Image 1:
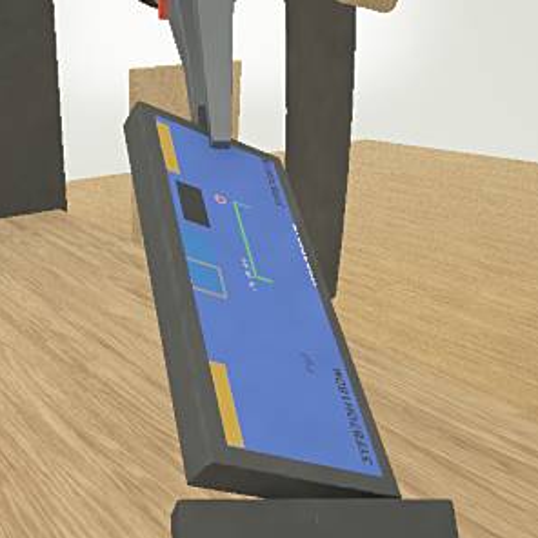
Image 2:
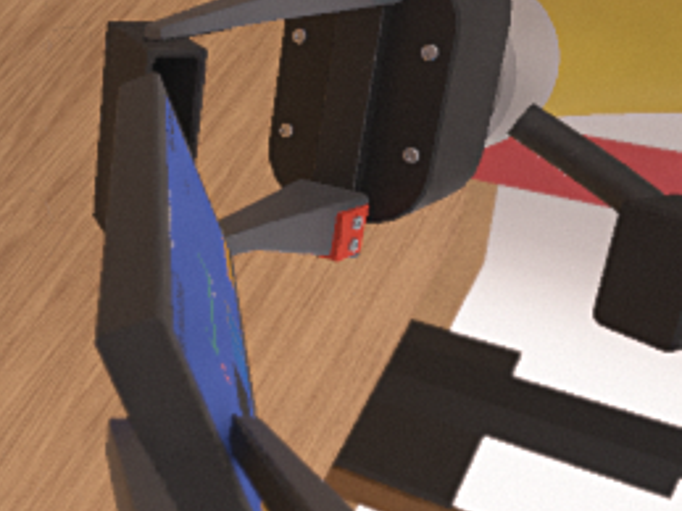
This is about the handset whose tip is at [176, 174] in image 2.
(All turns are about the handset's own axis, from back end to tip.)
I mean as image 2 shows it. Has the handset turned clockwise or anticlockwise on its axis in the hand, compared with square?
anticlockwise
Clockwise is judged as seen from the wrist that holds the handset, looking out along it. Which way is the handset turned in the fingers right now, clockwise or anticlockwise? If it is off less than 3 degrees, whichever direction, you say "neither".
anticlockwise
